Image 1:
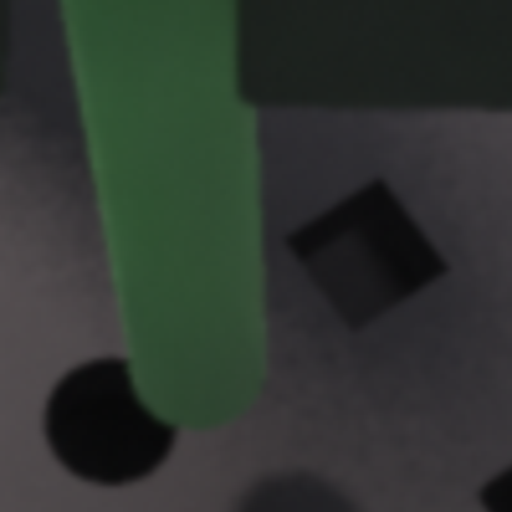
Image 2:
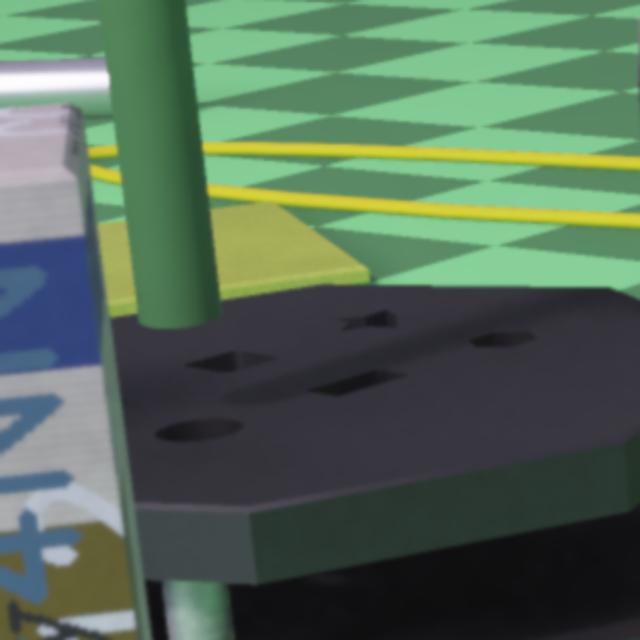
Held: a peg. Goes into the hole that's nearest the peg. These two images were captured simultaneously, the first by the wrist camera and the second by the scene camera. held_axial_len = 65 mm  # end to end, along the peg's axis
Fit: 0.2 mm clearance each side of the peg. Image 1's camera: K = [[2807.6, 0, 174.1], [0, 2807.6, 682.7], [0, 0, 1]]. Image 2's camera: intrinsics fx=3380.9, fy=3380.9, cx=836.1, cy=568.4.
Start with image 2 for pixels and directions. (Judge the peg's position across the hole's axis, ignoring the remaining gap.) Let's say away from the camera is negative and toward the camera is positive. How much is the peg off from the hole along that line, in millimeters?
-4 mm
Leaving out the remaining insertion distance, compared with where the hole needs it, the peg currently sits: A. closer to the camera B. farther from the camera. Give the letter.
B
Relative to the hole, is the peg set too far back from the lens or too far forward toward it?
Too far back from the lens, 4 mm.
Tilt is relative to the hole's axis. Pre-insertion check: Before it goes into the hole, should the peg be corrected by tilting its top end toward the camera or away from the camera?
Its top end should be tilted 4° away from the camera.
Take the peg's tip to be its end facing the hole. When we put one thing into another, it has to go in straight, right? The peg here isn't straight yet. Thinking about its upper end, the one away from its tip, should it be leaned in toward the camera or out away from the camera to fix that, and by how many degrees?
Out away from the camera, 4 degrees.
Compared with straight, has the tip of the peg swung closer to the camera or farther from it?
farther
